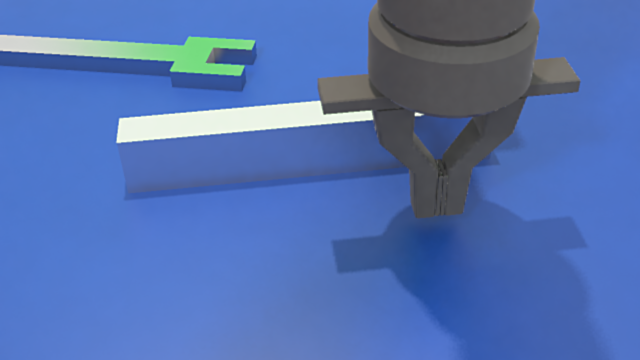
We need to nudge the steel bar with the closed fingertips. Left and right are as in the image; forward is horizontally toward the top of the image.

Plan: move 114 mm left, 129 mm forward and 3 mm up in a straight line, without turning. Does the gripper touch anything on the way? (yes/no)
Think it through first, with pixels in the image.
Path of the gripper's tip: [436, 206] to [206, 53]
Height above the table: 8 mm to 11 mm
After 40 mm, a finger hits the steel bar at [376, 155].
Answer: yes
